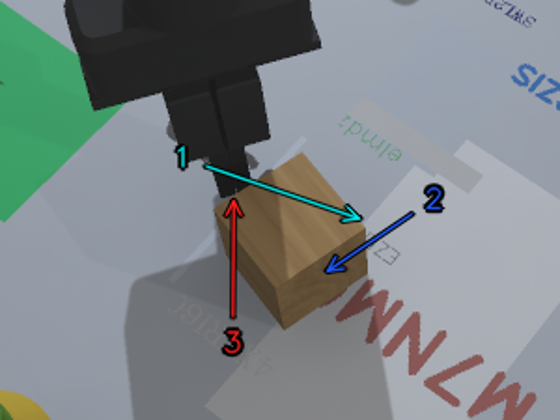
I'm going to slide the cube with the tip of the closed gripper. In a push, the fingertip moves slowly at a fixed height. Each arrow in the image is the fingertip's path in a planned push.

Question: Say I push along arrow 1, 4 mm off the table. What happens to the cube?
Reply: It slides, and turns clockwise by about 50° (seen from above).
